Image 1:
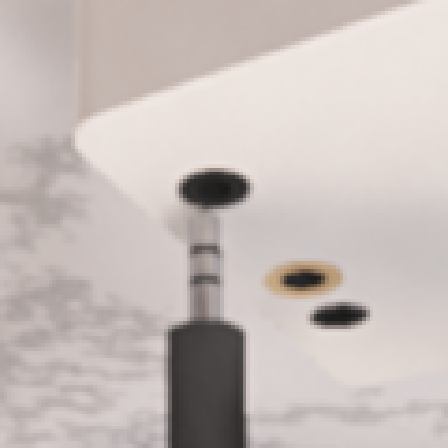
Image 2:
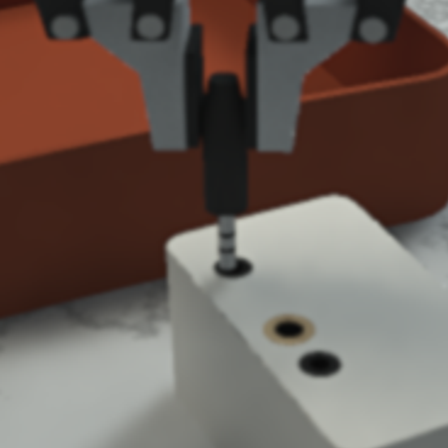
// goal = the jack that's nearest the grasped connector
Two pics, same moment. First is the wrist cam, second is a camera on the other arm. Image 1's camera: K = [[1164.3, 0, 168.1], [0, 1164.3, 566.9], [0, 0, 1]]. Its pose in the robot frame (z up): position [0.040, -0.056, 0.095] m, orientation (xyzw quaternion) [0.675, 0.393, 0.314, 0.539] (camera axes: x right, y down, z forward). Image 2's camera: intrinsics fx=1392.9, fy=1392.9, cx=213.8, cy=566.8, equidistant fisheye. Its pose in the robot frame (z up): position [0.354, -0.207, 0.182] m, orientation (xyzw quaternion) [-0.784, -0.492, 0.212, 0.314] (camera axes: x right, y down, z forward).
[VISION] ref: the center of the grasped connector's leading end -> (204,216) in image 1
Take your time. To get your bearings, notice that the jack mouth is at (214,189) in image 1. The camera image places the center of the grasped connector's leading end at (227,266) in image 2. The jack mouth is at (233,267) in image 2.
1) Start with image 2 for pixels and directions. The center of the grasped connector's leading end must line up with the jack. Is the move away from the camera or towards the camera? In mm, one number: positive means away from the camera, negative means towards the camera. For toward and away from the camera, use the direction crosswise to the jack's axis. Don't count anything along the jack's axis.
2
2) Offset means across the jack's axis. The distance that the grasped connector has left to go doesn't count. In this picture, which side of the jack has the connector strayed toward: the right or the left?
It has strayed toward the left.
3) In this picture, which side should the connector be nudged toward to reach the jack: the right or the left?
It should be nudged toward the right.
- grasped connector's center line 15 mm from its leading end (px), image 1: (205,344)
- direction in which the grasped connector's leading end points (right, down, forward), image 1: [0.00, -0.97, 0.23]
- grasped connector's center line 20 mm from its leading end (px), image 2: (225,179)
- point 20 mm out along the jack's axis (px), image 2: (231,181)
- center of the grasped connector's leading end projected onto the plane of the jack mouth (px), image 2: (227,274)
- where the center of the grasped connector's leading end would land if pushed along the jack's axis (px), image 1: (204,201)
